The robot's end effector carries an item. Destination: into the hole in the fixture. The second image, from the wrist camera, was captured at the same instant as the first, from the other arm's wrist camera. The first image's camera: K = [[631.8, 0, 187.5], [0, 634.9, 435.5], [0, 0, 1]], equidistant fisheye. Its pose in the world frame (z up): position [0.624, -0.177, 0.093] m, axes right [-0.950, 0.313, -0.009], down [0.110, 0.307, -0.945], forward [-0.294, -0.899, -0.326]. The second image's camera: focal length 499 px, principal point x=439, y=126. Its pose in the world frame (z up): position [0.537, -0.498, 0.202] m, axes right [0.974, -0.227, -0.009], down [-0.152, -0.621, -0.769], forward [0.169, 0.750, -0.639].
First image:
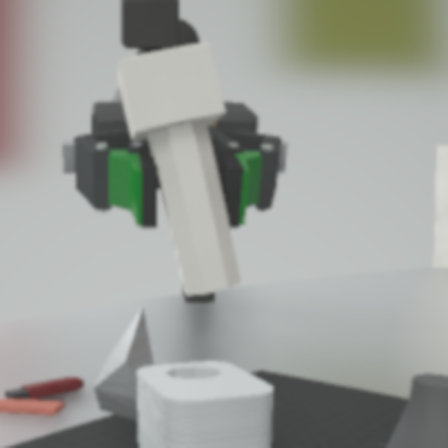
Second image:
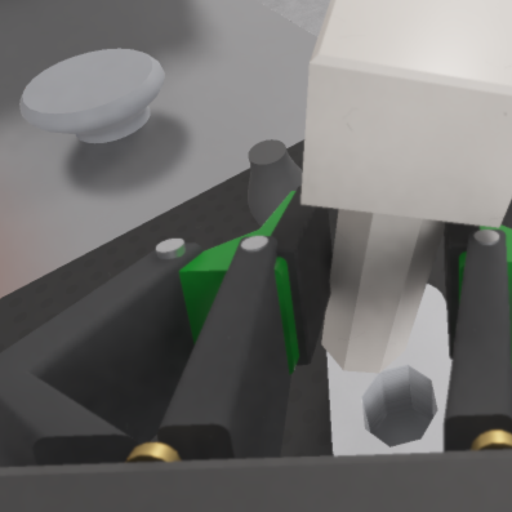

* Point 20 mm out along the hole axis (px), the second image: x=395, y=375

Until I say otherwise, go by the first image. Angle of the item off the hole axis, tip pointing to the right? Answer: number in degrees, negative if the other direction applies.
12
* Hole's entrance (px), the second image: x=399, y=403
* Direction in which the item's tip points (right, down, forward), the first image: [0.22, 0.90, 0.37]

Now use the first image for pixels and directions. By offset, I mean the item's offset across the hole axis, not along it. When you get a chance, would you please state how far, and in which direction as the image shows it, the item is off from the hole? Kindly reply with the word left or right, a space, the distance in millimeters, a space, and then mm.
right 8.1 mm

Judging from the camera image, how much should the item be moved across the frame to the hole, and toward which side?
8.1 mm toward the left
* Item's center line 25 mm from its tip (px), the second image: x=376, y=278
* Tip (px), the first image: x=212, y=287

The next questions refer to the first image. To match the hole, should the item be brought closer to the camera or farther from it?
Farther
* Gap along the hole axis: 37.2 mm
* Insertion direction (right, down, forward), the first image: [0.01, 0.95, 0.33]
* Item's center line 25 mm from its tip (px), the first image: x=199, y=228
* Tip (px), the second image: x=365, y=331
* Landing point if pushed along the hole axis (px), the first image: x=212, y=374
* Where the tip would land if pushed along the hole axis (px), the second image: x=377, y=388
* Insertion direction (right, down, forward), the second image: [0.01, 0.77, 0.64]

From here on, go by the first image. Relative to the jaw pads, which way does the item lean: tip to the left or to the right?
Right
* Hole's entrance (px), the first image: x=193, y=372

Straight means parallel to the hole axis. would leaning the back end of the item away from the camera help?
yes
